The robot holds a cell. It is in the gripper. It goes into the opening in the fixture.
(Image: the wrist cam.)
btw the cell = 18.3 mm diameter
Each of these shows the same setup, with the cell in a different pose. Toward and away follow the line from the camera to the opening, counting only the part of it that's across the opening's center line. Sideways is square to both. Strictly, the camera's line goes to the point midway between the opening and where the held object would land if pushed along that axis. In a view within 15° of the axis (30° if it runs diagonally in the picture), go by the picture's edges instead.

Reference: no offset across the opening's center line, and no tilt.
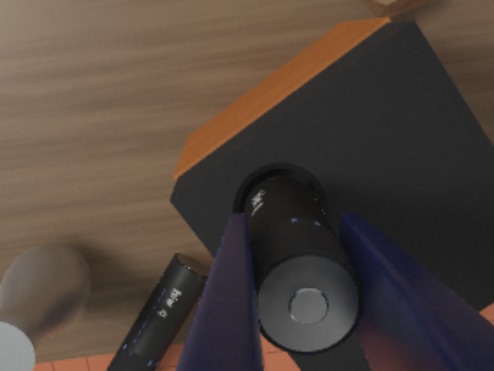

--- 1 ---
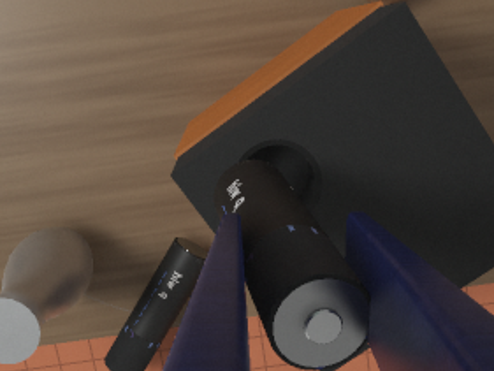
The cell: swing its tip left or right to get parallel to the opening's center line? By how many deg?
9° right
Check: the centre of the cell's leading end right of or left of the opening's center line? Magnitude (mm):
7.2 mm left
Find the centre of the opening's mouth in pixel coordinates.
[276, 184]

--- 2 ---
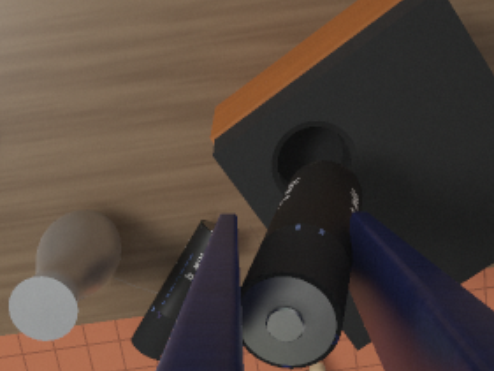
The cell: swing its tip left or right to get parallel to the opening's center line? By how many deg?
12° left
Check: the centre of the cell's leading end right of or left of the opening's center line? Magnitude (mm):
0.1 mm left
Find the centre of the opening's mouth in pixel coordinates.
[315, 164]

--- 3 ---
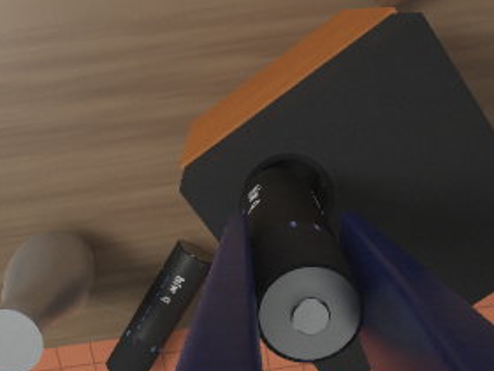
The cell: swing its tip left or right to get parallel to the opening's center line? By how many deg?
1° right
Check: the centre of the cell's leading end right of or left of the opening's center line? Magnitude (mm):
3.4 mm left
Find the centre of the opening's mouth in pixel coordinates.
[288, 199]

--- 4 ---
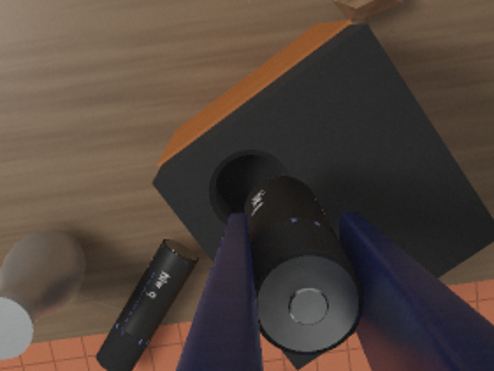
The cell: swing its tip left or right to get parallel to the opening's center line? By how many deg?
0°
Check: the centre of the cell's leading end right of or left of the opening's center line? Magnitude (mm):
6.7 mm right
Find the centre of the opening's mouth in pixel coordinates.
[250, 191]

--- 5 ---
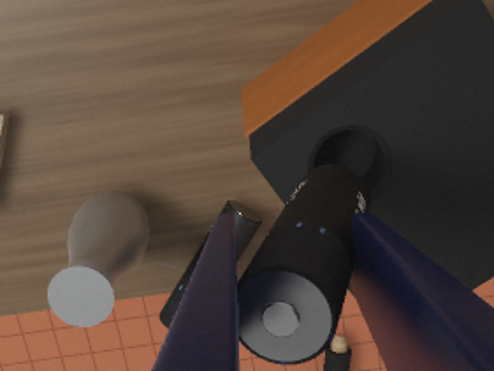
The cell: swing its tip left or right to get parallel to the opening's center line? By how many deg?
13° left
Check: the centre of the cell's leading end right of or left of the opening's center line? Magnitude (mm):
7.8 mm left
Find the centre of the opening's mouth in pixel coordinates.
[350, 167]

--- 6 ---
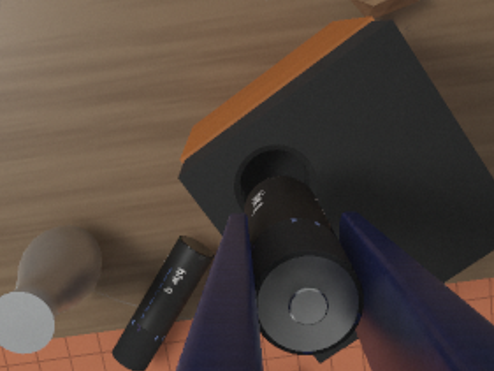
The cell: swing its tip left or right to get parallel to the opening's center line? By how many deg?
0°
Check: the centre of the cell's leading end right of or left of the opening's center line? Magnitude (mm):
0.4 mm left
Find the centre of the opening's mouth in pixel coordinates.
[275, 186]

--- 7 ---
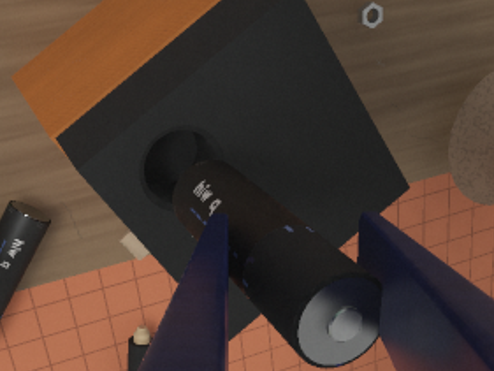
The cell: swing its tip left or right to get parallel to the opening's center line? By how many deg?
0°
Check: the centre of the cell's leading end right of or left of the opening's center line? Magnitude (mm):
0.0 mm
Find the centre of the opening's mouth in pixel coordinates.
[183, 169]
